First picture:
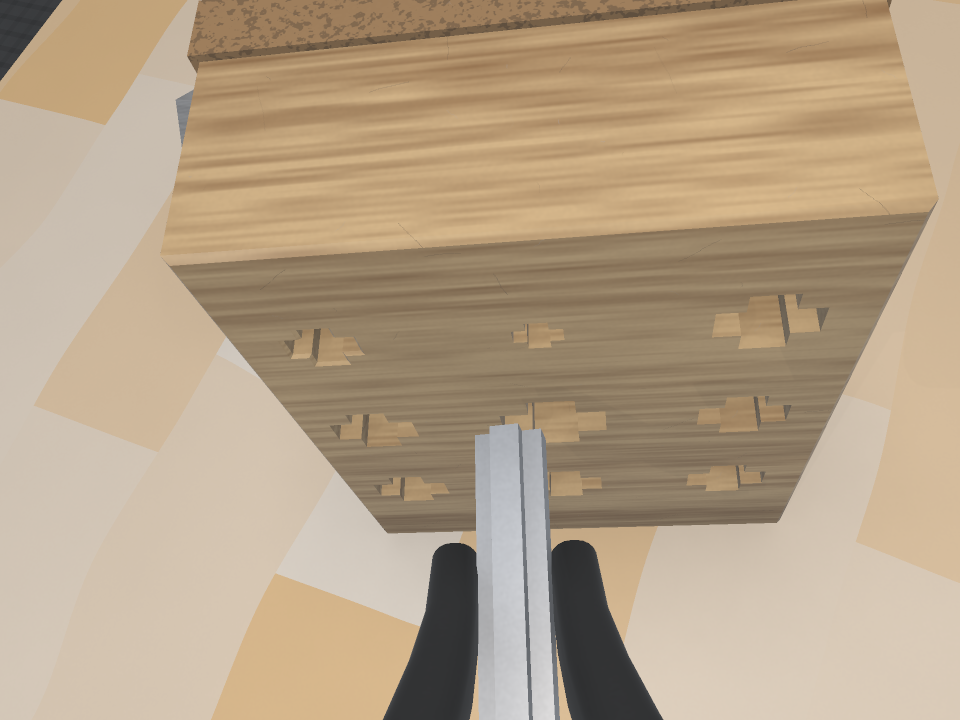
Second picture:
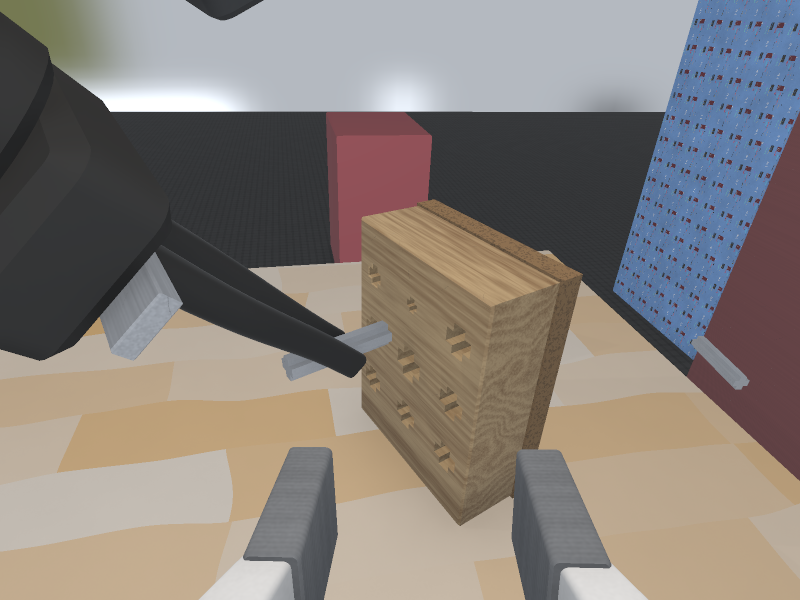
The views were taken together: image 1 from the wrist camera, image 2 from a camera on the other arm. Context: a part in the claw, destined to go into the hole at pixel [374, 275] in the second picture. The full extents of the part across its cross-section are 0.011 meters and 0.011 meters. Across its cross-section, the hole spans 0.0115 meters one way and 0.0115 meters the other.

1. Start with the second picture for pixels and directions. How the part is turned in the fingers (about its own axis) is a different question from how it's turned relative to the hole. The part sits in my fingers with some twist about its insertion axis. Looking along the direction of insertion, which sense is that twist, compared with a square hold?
Counterclockwise

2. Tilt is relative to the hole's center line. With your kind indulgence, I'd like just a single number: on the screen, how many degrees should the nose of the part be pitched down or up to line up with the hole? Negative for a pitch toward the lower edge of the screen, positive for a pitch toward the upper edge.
-1.5°

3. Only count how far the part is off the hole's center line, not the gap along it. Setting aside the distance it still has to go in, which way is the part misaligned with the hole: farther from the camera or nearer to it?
Nearer

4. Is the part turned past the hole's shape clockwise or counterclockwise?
counterclockwise

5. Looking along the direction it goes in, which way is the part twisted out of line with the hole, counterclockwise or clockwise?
It's twisted 5.1° counterclockwise out of line.

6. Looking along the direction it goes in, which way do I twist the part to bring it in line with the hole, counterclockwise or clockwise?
Twist it 5.1° clockwise.

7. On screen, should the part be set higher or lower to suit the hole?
higher

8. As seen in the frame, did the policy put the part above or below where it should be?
Below

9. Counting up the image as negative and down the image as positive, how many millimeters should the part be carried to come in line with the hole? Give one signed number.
-29 mm
